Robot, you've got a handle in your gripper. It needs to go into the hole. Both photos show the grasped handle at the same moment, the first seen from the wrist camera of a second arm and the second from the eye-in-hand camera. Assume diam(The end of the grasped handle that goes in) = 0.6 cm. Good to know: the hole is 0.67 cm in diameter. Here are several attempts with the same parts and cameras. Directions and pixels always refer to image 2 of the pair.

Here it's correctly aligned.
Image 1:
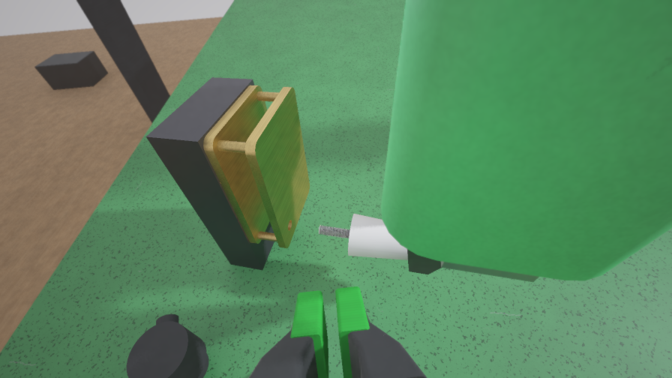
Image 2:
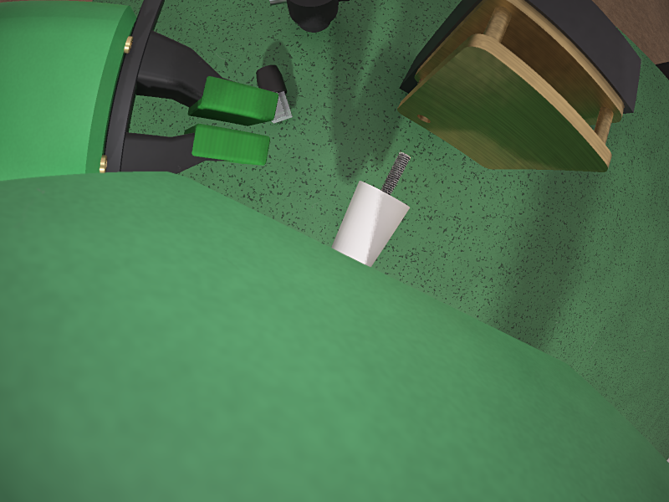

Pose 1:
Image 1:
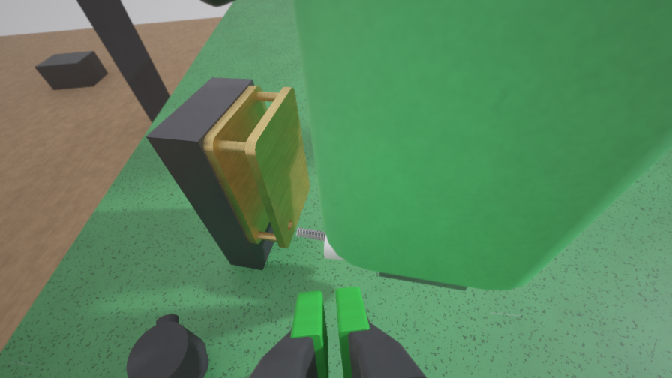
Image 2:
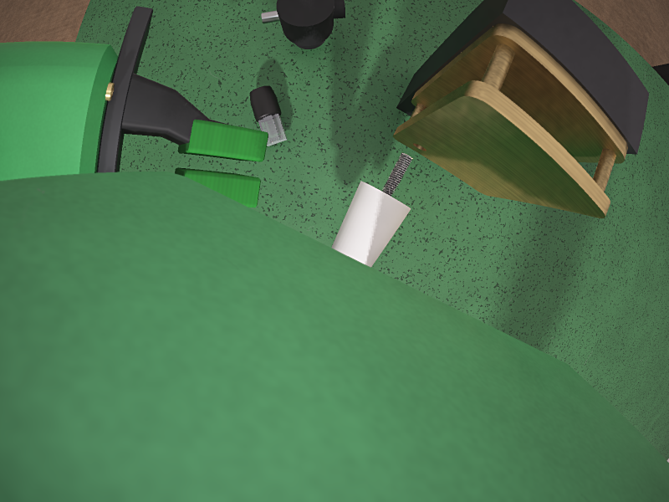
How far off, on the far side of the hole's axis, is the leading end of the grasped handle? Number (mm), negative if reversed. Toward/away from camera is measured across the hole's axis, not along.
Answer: 1

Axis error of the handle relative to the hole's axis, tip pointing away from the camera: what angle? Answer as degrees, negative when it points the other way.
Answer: 0

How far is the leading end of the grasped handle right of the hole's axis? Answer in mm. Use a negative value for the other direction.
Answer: -3
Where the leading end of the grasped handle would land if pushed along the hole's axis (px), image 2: (413, 144)
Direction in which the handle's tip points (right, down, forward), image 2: [0.47, -0.86, -0.21]

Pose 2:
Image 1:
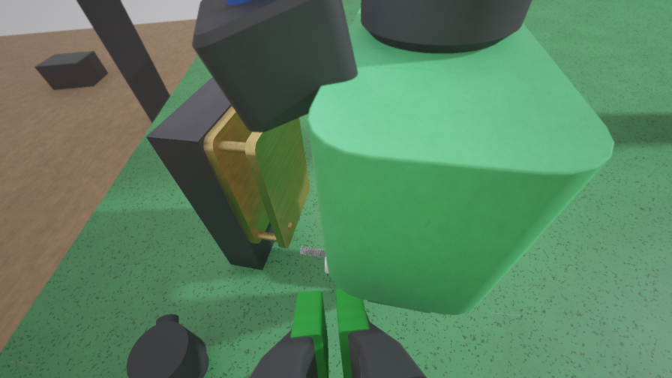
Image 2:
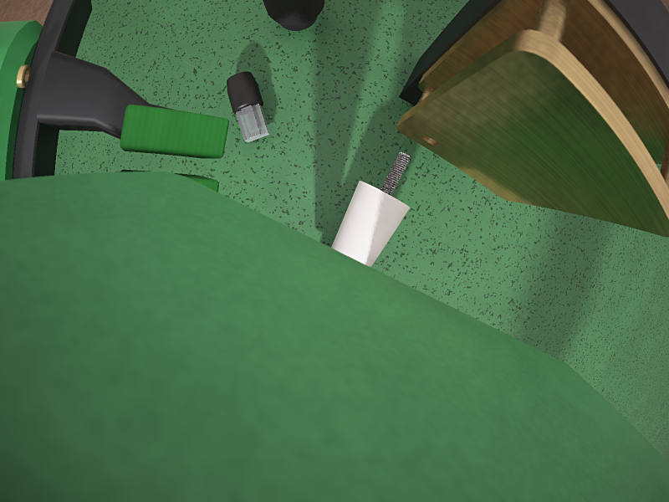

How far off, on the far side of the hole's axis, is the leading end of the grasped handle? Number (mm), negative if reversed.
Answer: 28

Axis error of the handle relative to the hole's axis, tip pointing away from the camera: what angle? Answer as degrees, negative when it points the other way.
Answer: 0

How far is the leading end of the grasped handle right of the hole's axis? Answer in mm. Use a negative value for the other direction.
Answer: -6
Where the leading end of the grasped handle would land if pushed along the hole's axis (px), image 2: (408, 148)
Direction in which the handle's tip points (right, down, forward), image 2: [0.45, -0.87, -0.20]
